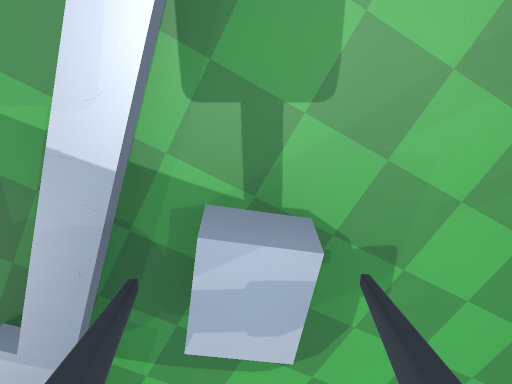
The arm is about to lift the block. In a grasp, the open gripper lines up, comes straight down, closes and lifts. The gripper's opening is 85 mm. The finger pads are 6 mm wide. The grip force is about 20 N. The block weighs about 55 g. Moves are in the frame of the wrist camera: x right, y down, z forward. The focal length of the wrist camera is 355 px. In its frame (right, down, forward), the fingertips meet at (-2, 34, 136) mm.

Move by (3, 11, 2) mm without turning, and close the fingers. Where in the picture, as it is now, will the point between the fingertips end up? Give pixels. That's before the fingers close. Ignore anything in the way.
(257, 307)

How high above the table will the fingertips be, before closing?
21 mm

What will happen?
It's held firmly, and lifts cleanly.

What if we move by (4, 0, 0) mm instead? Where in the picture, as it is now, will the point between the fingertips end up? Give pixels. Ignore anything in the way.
(259, 281)

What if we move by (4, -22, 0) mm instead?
(259, 223)
